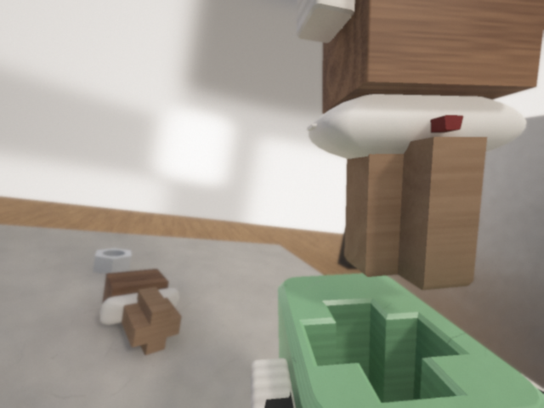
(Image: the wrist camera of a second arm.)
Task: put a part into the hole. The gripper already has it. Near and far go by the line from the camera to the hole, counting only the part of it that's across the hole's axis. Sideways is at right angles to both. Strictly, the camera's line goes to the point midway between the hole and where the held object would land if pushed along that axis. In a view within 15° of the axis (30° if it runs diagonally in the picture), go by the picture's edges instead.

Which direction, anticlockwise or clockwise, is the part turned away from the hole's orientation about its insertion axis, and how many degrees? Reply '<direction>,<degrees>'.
anticlockwise,3
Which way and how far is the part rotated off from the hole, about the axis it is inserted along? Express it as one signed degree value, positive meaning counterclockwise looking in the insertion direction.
+3°
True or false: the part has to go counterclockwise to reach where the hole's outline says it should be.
False.
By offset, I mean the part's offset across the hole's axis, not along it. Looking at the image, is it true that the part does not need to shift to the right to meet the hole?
Yes
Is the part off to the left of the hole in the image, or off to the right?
It's off to the right.
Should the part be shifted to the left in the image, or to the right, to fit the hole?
It should be shifted to the left.
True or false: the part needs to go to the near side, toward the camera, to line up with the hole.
True
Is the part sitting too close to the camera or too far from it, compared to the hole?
Too far
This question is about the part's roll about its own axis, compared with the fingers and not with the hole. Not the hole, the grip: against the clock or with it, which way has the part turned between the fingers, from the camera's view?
with
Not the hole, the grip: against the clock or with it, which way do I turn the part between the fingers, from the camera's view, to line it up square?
against
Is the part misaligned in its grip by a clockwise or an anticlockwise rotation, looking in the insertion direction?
Clockwise
